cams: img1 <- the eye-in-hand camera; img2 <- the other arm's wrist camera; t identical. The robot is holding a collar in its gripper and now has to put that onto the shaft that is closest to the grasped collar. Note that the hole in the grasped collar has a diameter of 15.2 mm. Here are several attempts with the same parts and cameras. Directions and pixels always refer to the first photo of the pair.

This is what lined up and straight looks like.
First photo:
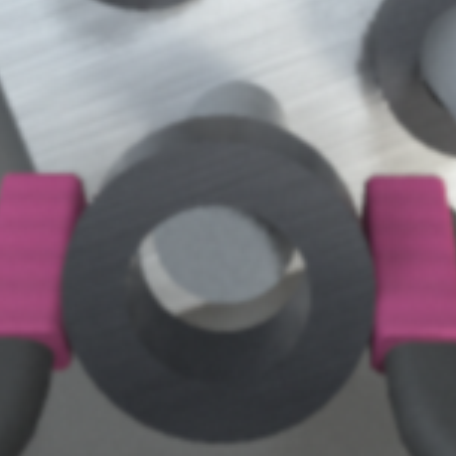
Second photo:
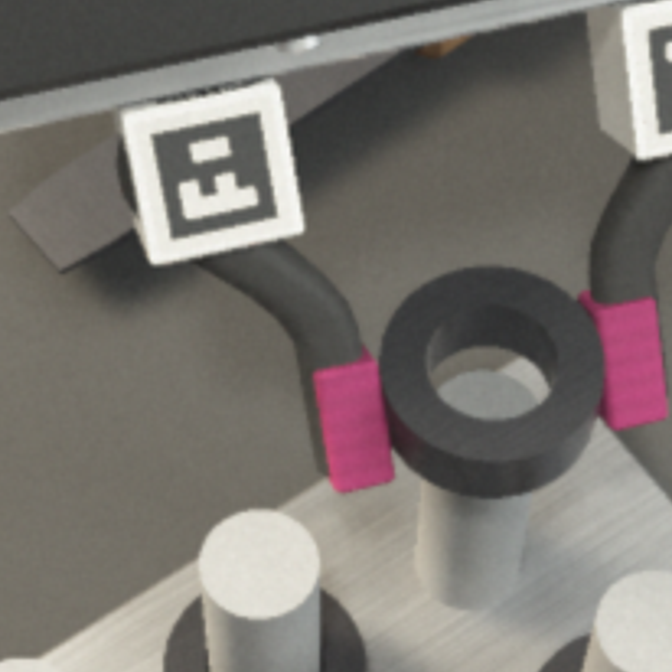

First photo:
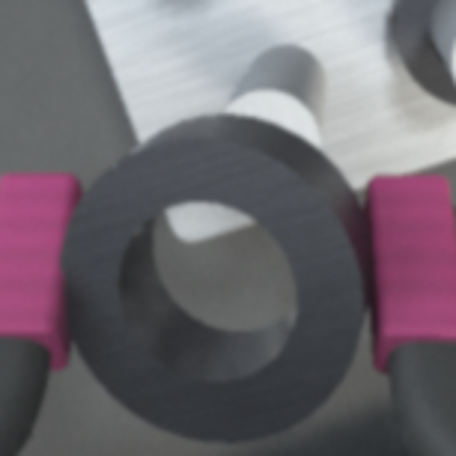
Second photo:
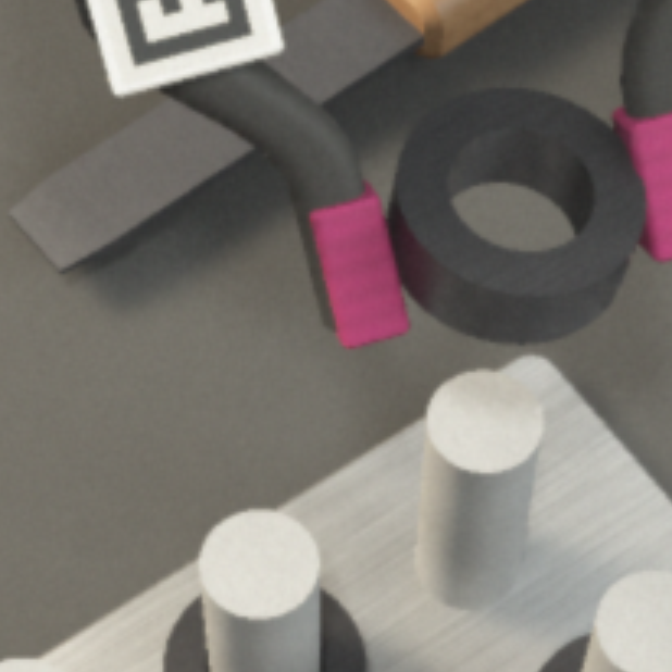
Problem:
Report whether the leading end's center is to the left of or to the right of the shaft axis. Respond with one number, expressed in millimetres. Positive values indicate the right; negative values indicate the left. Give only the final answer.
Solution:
0
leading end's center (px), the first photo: (232, 251)
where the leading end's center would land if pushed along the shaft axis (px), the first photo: (268, 142)

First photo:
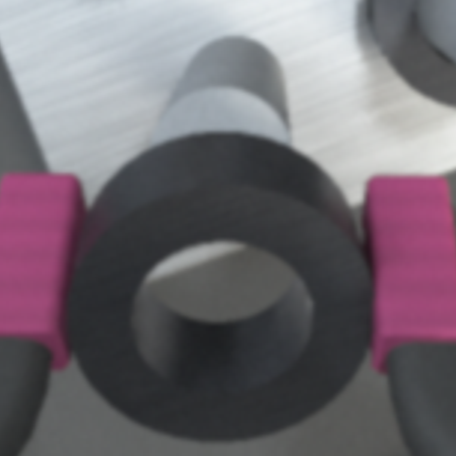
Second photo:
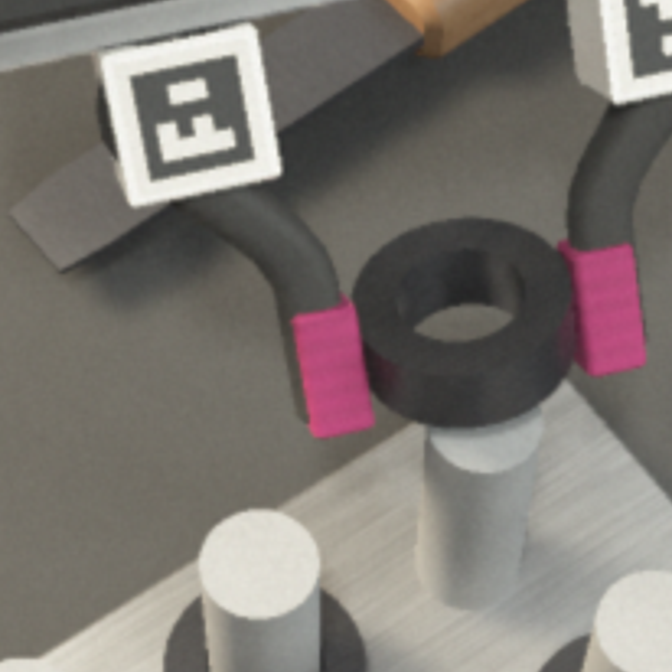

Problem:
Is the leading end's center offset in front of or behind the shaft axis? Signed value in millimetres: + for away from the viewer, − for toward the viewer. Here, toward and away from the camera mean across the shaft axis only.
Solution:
8

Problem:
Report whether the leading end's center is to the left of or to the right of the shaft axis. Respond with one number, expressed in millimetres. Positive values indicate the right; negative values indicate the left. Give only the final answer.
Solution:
1
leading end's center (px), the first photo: (220, 253)
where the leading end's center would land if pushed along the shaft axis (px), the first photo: (221, 241)

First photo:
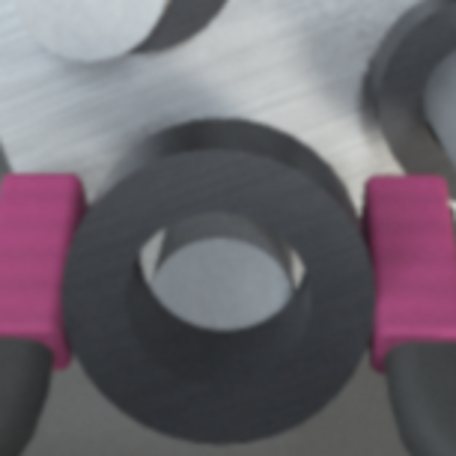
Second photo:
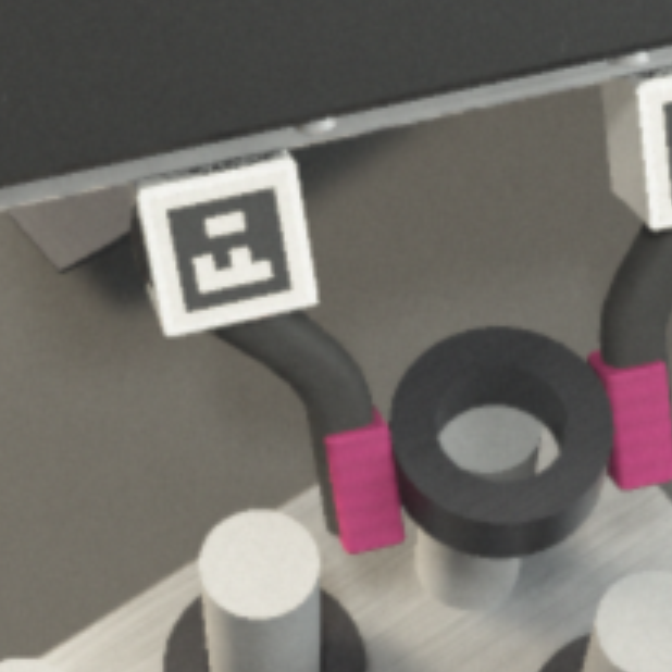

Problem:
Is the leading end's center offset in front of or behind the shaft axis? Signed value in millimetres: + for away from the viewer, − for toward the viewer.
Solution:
-6
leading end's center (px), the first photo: (223, 252)
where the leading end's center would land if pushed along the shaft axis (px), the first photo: (223, 251)
